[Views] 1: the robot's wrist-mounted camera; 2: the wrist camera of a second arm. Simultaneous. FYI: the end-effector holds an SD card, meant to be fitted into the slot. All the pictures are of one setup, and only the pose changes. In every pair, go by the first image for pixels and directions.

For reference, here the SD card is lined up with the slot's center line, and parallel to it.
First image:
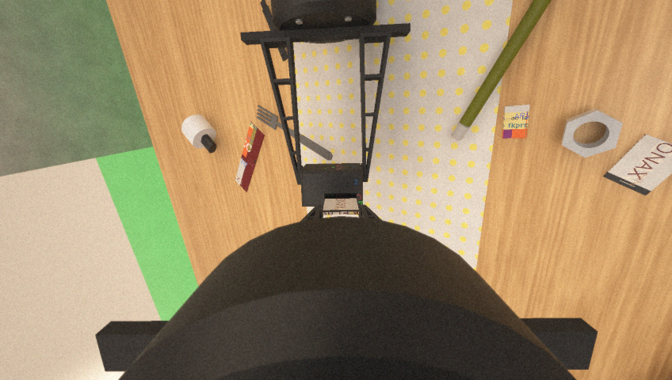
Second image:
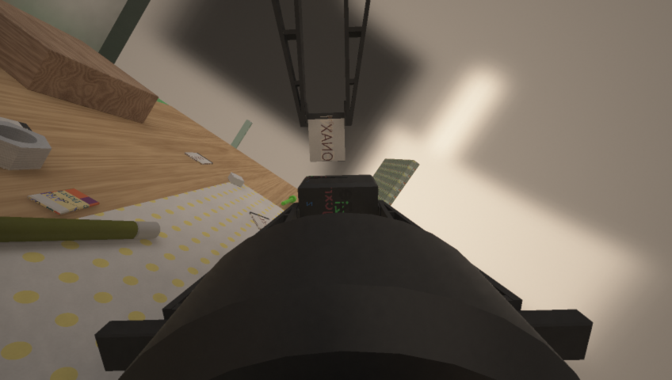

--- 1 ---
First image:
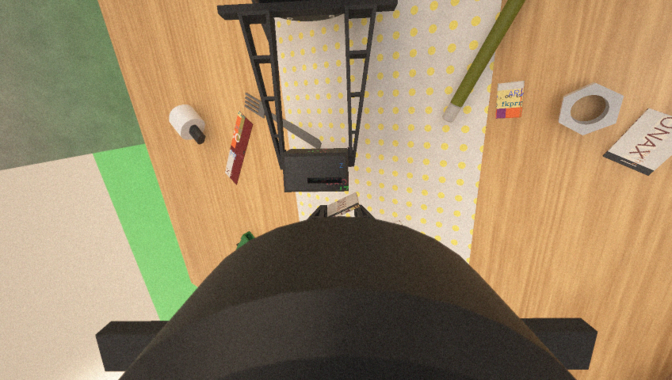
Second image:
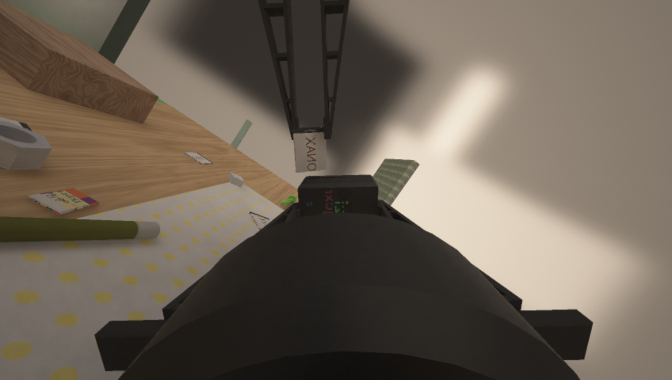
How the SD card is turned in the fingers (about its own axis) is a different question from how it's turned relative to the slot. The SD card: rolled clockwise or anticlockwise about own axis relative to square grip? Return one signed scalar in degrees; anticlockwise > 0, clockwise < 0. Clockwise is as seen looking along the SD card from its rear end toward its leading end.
25.4
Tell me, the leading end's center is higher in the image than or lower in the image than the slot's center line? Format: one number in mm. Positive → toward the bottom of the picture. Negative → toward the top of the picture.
14.7
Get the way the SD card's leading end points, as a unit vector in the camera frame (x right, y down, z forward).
[0.01, -0.24, 0.97]

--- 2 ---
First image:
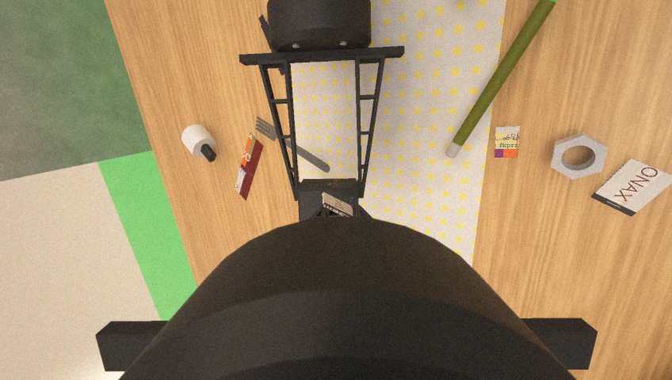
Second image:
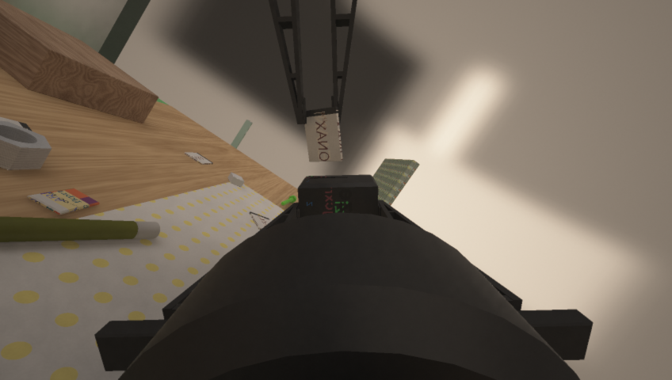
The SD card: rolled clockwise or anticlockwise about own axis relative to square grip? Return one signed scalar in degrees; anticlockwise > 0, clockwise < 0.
-29.2
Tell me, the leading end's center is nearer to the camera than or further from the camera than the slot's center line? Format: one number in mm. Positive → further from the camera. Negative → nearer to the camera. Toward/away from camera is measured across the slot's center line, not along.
-14.9
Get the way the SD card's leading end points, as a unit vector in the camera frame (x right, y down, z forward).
[-0.06, -0.24, 0.97]

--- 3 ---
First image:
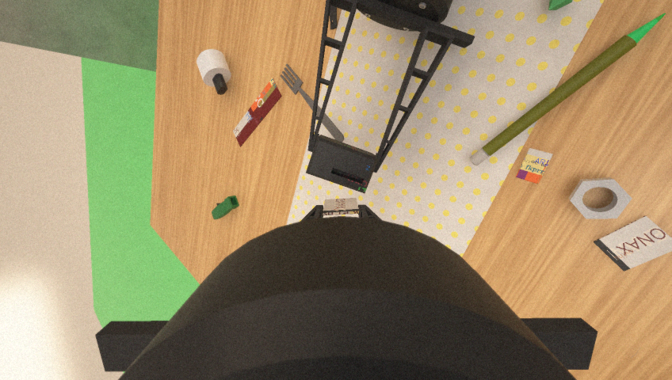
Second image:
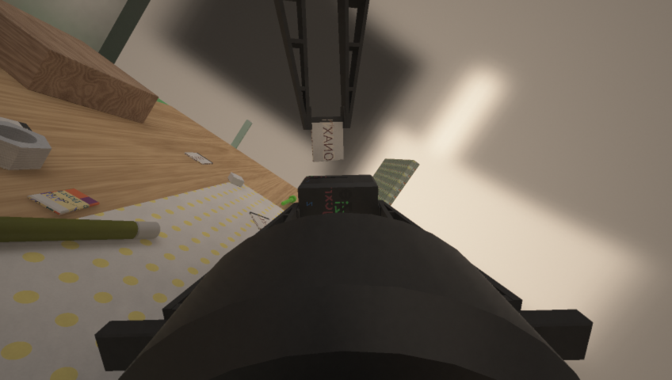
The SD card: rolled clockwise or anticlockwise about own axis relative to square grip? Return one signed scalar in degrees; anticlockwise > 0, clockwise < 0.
2.5
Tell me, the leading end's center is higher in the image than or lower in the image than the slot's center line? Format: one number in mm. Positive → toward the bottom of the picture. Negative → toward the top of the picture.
16.9
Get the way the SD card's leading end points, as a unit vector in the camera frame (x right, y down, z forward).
[0.01, -0.24, 0.97]

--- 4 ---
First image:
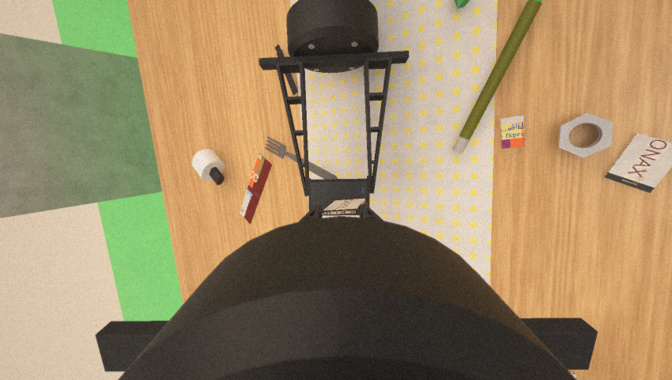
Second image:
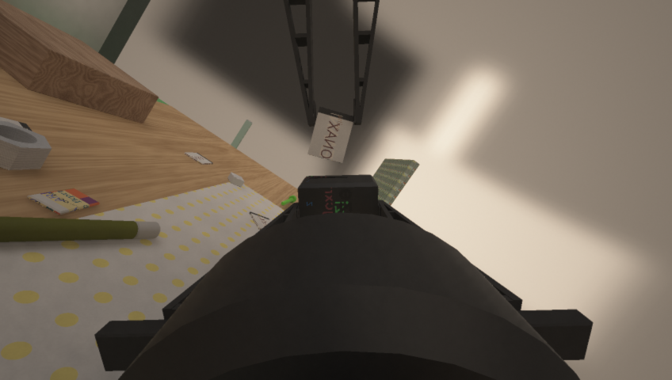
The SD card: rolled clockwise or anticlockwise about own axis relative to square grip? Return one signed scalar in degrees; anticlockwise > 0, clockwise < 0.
7.2
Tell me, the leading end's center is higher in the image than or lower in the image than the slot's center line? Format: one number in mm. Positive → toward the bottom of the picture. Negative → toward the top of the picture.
-4.1
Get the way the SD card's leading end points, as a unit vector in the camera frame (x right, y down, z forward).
[0.29, -0.21, 0.93]

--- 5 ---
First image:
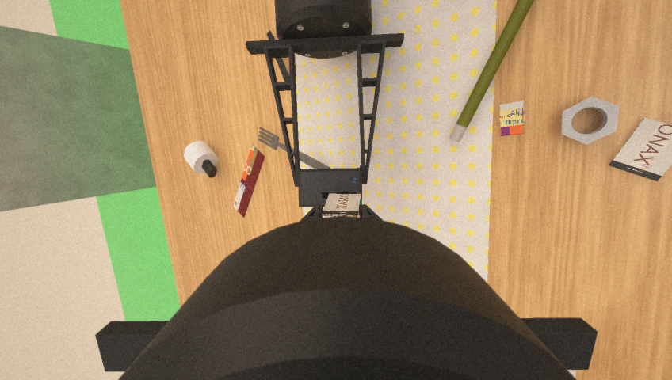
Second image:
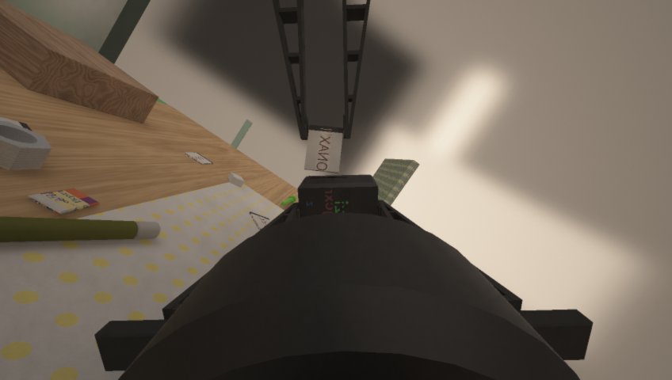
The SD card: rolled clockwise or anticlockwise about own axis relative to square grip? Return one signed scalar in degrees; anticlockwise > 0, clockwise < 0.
1.3
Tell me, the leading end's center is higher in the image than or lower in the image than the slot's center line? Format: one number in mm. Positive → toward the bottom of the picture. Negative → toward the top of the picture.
-0.4
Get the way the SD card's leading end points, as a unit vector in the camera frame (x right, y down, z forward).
[0.13, -0.40, 0.91]
